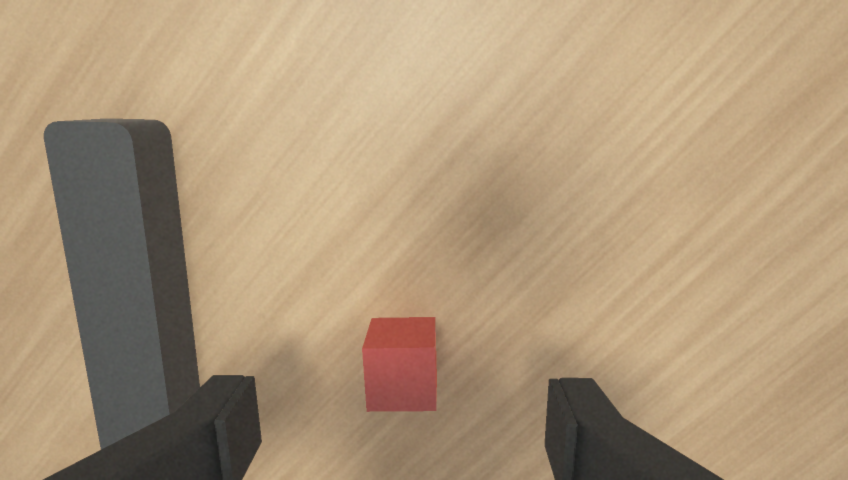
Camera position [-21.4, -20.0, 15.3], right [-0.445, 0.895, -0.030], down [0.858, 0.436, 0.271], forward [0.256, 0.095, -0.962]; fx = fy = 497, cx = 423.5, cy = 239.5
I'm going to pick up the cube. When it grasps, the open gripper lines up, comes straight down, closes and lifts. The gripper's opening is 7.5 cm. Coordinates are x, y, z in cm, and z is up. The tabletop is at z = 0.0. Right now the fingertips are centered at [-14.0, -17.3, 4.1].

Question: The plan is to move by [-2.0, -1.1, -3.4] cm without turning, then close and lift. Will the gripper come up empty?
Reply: Yes.

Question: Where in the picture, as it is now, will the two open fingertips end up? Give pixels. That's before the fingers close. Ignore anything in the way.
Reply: [285, 282] and [523, 282]

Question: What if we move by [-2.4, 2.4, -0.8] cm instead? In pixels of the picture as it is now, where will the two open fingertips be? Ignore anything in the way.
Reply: [383, 359] and [663, 361]

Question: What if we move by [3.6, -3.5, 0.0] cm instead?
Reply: [95, 459] and [366, 463]

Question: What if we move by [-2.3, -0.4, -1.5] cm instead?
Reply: [294, 308] and [565, 309]

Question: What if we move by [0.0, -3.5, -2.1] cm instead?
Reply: [176, 319] and [428, 320]
